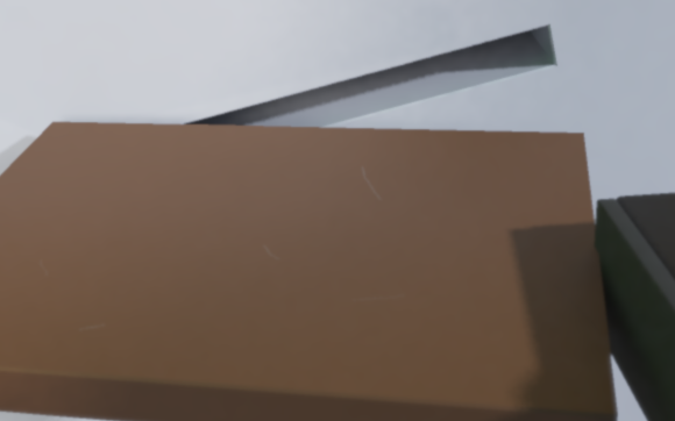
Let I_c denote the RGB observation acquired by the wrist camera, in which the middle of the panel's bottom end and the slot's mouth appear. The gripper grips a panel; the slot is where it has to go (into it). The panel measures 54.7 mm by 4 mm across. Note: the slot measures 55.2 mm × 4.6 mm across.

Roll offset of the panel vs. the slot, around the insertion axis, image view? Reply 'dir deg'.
cw 11.8
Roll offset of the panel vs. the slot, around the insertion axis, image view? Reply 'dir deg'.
cw 11.8
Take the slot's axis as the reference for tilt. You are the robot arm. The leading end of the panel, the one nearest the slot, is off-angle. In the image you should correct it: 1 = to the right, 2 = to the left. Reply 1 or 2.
2
